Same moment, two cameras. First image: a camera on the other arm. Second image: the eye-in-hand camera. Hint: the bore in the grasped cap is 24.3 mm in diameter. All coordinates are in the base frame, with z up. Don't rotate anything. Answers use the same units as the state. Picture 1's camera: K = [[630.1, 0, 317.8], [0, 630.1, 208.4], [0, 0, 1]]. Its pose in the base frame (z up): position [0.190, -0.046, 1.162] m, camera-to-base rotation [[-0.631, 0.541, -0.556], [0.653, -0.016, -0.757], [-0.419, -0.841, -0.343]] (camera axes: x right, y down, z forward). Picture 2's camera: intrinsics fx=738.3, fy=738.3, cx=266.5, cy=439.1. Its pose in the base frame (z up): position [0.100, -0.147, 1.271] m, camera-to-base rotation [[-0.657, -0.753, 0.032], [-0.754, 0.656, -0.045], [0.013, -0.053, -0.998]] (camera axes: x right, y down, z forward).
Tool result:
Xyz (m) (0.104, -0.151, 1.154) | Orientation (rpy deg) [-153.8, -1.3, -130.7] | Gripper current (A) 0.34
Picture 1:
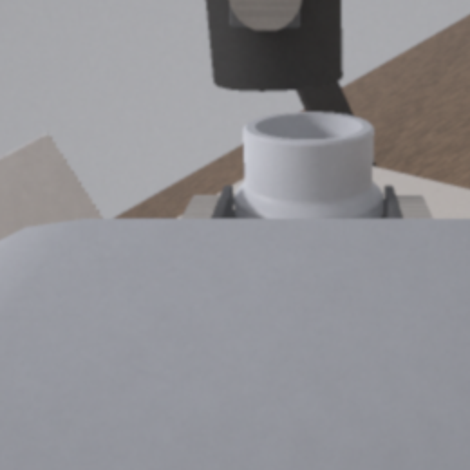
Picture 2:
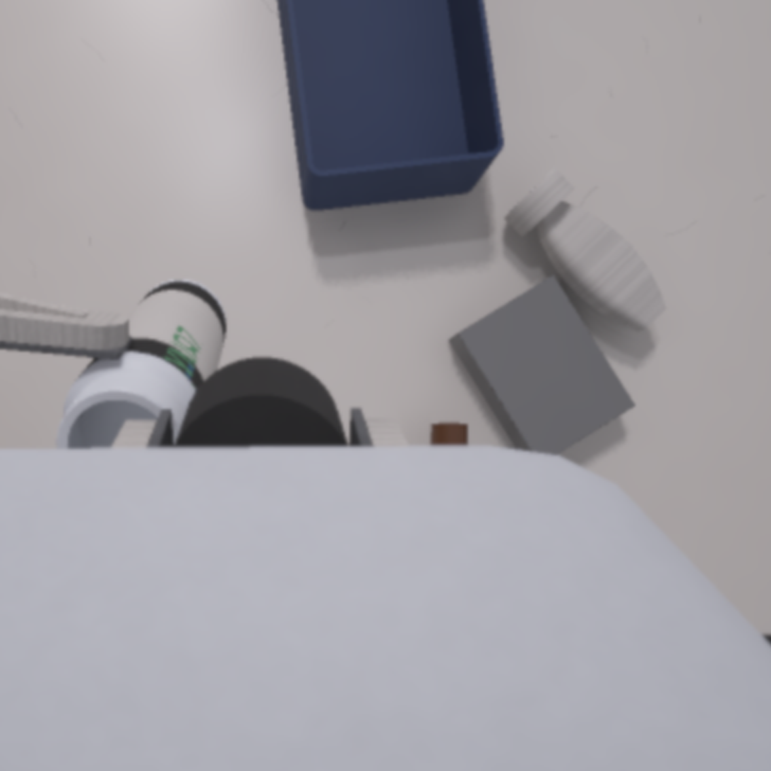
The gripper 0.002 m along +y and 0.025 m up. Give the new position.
(0.104, -0.149, 1.179)
